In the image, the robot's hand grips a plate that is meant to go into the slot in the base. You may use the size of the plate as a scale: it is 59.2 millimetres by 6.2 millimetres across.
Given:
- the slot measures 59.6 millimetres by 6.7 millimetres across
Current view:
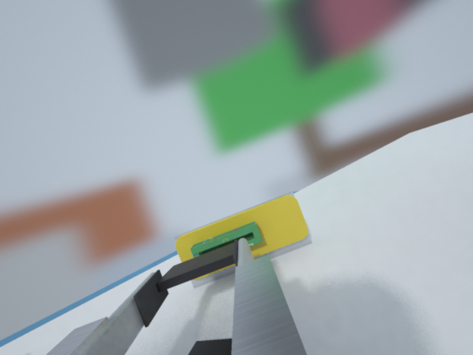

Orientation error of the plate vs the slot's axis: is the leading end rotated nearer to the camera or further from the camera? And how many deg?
3° further

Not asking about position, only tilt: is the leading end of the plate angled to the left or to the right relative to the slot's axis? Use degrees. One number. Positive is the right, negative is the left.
+3

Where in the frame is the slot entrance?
x=226, y=245

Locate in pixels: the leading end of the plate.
x=207, y=256

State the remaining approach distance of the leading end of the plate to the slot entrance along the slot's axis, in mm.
Can't tell exactly from this far: about 25 to 49 mm. A closer look would help.

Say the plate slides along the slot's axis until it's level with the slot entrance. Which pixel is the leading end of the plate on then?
x=212, y=243

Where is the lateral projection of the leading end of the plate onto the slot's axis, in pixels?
x=223, y=259
